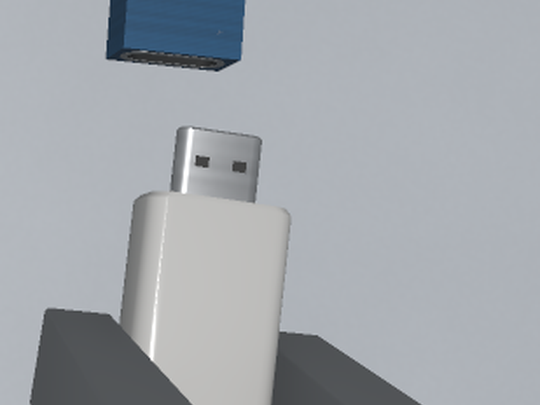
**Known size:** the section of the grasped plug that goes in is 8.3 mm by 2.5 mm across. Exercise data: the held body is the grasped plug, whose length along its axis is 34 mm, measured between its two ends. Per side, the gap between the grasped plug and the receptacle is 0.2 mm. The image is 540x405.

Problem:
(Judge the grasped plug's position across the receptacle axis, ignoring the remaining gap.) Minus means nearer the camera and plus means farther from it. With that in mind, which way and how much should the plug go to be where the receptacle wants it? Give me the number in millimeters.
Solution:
-1.8 mm

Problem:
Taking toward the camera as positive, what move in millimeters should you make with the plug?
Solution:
1.8 mm

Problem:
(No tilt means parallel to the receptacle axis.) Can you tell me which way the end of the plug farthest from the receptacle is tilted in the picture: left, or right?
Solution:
Left

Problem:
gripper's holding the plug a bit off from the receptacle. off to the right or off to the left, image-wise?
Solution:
to the right

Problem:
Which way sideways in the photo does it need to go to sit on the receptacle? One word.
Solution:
left
